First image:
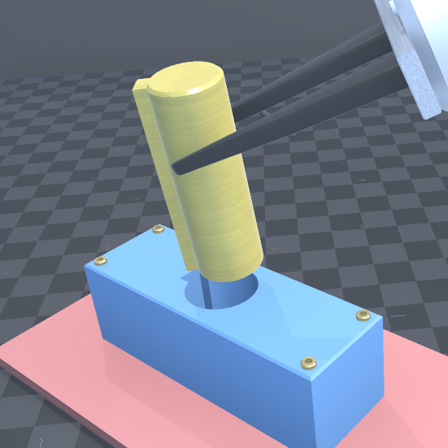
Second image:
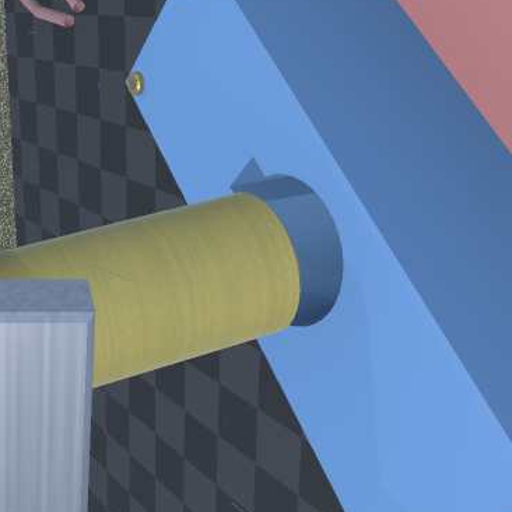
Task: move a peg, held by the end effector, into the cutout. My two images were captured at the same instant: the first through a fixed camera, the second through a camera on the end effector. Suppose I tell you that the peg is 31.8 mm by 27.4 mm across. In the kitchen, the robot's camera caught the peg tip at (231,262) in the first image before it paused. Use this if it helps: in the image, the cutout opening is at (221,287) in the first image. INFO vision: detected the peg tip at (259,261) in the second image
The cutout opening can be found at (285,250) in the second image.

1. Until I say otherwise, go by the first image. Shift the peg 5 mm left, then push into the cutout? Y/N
No. Tilt the peg's rear end 5° right and 5° to the far side, pivoting on its tip. Roll it 39° clockwise, as seen from its rear end. Then make that move, and push it straight in.
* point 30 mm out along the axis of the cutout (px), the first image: (212,225)
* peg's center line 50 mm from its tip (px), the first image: (205,159)
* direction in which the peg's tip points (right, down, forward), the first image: [0.12, 0.81, 0.57]
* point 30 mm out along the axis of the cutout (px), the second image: (157,277)
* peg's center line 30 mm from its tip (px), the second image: (116,300)
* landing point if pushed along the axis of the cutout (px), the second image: (304,251)
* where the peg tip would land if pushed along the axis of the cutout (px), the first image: (234,284)
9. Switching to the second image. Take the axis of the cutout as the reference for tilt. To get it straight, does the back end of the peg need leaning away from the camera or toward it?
Toward the camera
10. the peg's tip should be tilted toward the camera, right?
no
